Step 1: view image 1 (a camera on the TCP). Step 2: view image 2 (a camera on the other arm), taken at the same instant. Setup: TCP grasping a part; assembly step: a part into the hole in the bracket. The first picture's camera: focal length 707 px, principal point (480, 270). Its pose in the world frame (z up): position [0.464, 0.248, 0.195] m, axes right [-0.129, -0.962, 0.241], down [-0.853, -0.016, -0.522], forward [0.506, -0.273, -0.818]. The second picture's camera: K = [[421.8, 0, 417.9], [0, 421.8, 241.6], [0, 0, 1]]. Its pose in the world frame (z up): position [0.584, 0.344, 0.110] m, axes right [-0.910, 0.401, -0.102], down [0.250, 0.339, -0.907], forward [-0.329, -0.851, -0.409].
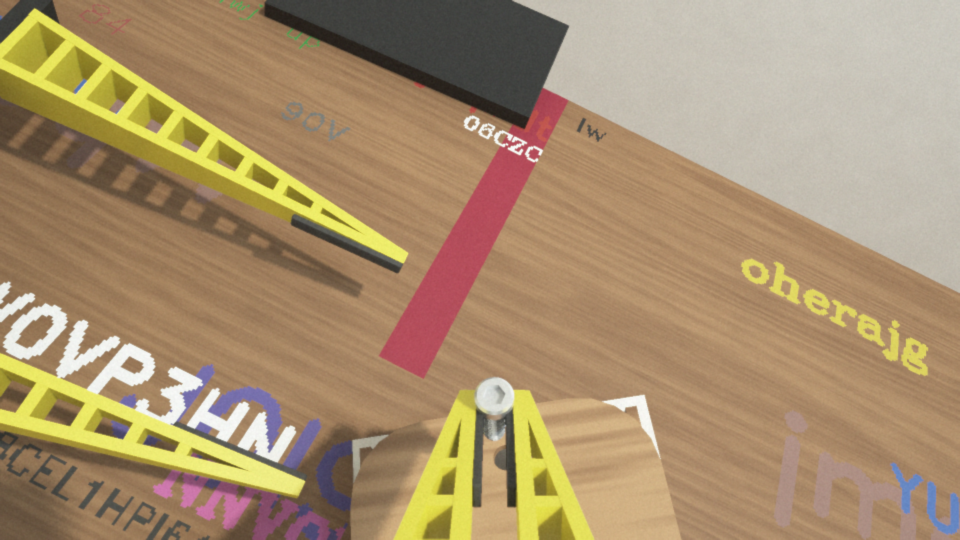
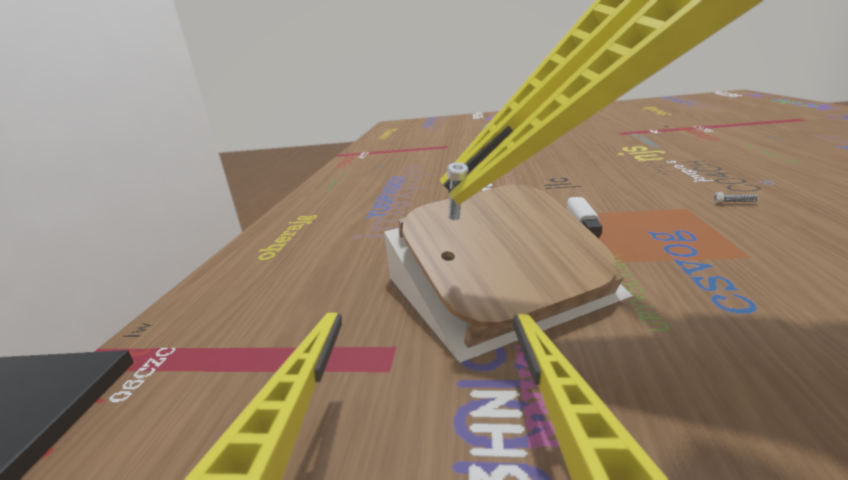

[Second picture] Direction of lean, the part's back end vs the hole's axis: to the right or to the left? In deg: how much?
left, 2°
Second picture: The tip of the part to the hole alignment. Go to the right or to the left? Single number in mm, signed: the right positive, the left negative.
-0.5
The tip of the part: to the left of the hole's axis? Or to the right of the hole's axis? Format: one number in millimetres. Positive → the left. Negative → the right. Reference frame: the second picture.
-0.5
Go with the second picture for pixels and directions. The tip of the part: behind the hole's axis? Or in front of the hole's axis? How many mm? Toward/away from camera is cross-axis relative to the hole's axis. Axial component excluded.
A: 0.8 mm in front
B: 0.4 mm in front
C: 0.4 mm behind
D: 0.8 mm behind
A
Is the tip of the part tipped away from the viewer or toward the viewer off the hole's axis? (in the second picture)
toward
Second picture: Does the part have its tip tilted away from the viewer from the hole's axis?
no
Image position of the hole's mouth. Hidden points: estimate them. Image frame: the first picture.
(505, 457)
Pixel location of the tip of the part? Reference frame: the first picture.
(494, 430)
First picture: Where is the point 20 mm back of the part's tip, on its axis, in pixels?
(494, 399)
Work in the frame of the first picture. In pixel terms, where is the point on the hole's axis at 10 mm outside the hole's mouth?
(502, 446)
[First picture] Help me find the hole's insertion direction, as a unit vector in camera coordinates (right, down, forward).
[0.10, 0.50, 0.86]
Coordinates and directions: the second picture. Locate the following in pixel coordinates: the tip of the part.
(453, 217)
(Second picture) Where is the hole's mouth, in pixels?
(448, 256)
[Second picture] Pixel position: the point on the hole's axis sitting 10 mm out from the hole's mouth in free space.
(450, 239)
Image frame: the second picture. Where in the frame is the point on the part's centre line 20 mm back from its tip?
(457, 173)
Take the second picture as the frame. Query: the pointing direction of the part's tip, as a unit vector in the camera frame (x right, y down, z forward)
[-0.01, 0.79, 0.61]
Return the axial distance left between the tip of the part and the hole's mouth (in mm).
22.7 mm
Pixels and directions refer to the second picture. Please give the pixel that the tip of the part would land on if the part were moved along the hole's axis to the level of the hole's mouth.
(448, 257)
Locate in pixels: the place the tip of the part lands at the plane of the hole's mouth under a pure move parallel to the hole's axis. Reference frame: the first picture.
(502, 458)
